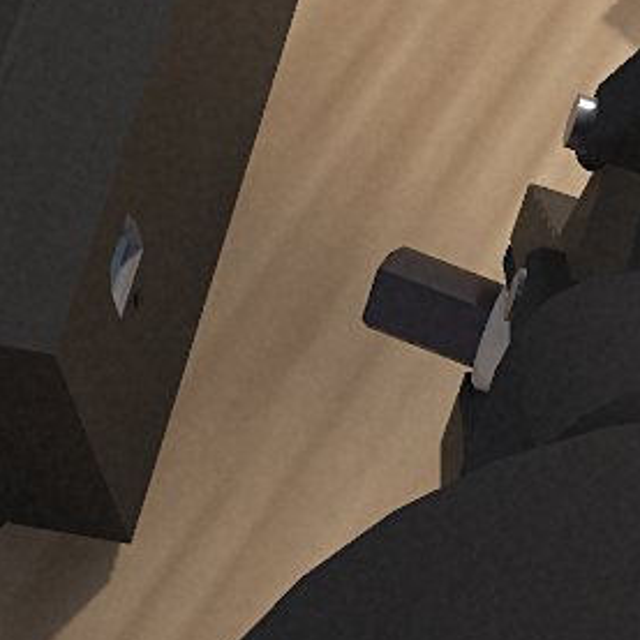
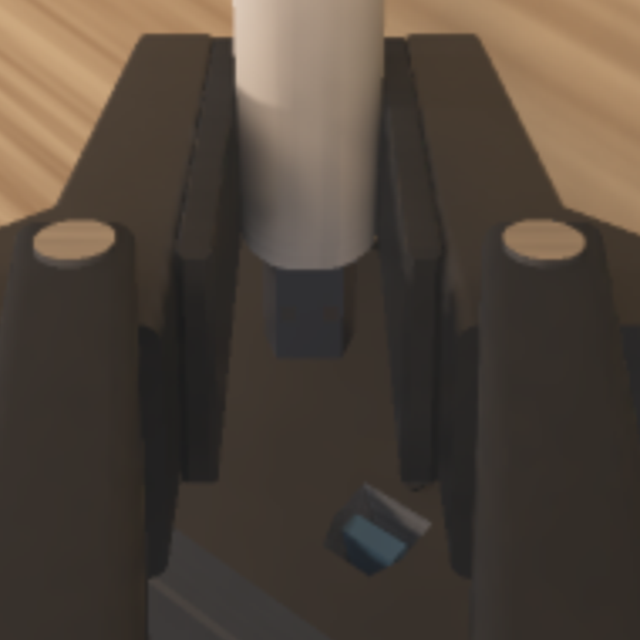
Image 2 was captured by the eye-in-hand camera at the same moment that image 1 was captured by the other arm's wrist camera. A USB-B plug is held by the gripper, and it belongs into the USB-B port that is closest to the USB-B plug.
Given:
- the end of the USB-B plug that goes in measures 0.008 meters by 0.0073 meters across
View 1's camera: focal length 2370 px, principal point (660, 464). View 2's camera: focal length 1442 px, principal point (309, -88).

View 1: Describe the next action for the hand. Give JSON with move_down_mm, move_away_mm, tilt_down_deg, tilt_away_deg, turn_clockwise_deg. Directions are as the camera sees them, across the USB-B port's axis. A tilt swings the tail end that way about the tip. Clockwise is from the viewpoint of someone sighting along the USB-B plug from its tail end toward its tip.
{"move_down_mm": 1.6, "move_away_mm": -1.4, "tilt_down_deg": -12, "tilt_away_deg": 2, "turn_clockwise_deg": 42}
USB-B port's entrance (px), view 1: (125, 261)
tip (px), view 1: (379, 287)
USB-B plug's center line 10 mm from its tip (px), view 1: (473, 324)
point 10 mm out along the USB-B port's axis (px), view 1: (224, 278)
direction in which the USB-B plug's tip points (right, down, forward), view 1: [-0.93, -0.36, 0.07]
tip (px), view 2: (309, 327)
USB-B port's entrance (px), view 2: (372, 531)
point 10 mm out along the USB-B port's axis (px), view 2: (353, 458)
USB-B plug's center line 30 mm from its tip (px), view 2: (309, 58)
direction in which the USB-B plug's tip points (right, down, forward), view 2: [0.00, 0.85, 0.53]
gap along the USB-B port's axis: 25 mm
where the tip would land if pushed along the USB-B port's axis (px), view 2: (358, 518)
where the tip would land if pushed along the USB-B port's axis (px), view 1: (132, 246)
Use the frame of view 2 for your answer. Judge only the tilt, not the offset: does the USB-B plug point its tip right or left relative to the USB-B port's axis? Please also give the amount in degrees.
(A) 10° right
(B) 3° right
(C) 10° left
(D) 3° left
C
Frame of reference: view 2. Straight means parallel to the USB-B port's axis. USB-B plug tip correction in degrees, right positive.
10
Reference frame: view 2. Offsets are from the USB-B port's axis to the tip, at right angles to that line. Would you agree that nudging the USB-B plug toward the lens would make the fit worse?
No
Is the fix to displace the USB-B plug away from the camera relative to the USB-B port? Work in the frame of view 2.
No
